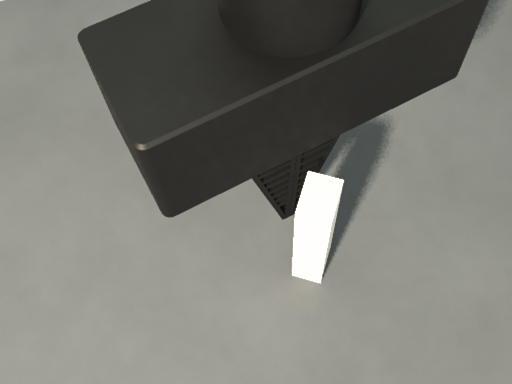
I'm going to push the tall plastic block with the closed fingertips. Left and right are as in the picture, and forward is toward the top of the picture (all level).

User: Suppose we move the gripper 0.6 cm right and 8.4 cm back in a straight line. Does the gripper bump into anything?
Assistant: Yes
